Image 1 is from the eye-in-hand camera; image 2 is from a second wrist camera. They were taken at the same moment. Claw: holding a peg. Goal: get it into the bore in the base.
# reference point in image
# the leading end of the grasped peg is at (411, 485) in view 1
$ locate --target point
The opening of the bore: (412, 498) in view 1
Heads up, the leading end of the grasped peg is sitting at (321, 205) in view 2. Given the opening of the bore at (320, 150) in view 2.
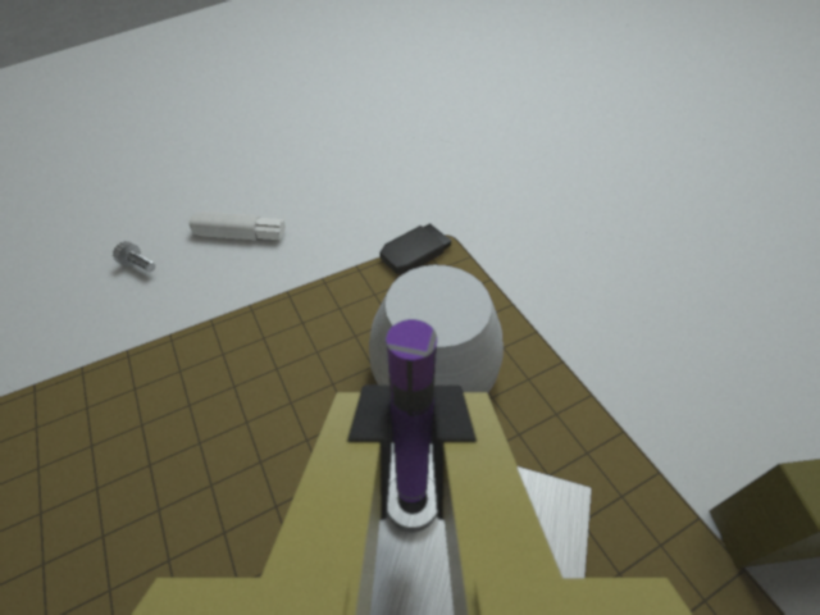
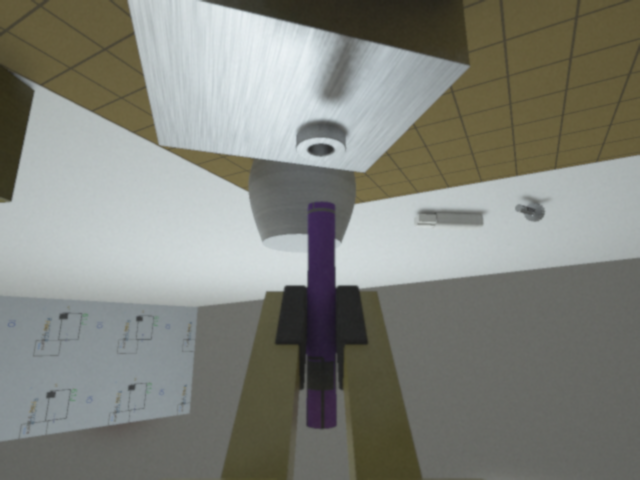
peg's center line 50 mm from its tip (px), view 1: (411, 401)
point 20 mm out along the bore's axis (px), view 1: (412, 477)
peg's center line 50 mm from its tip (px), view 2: (321, 348)
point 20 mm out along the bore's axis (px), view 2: (320, 198)
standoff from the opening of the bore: 24.2 mm
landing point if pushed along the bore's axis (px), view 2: (321, 145)
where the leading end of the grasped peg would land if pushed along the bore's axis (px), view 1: (412, 510)
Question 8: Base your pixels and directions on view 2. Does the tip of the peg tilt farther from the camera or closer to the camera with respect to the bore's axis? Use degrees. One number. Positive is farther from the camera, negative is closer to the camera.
-2
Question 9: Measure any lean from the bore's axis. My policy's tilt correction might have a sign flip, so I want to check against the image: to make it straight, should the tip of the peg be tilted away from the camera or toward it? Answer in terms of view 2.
The tip should be tilted away from the camera.
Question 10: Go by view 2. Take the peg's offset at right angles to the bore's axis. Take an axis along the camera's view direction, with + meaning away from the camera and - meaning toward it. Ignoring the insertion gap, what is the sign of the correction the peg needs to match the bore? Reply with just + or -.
+
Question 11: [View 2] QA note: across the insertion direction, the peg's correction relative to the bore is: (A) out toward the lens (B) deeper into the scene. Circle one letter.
B
